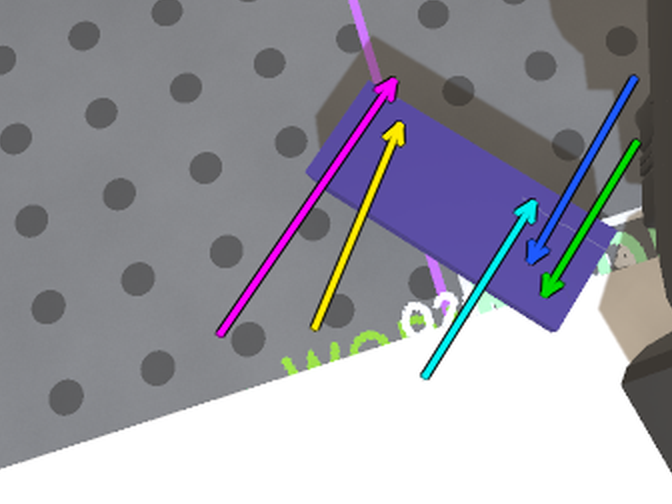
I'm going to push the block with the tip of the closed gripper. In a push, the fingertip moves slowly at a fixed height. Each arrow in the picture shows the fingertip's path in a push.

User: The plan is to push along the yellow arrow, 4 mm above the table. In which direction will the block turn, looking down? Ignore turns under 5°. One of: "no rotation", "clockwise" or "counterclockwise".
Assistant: clockwise
